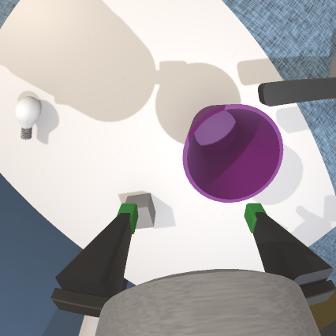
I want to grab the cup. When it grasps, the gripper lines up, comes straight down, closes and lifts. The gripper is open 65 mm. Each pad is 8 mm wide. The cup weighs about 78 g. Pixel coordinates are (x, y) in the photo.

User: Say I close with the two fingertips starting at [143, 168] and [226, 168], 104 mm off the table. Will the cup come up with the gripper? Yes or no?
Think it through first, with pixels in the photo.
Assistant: Way in: clear.
Between the pads: nothing. They close 7 mm short of it.
Answer: No
